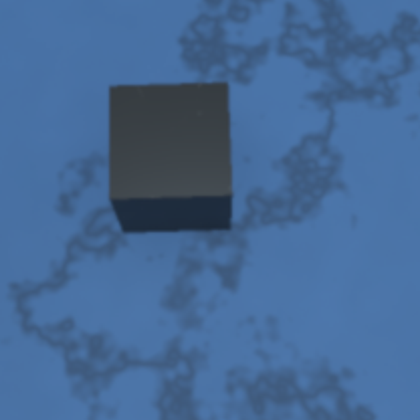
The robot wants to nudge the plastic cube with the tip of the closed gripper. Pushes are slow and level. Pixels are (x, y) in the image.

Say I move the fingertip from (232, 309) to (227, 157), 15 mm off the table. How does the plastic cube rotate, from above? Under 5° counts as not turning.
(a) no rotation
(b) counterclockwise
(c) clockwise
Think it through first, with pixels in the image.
In the image, it goes mostly up.
The center of mass is at (173, 161). Projected to the push's height, it's at (173, 166).
The push's line passes right of the center of mass.
Pushing up, right of the center of mass, turns it counterclockwise.
Answer: b
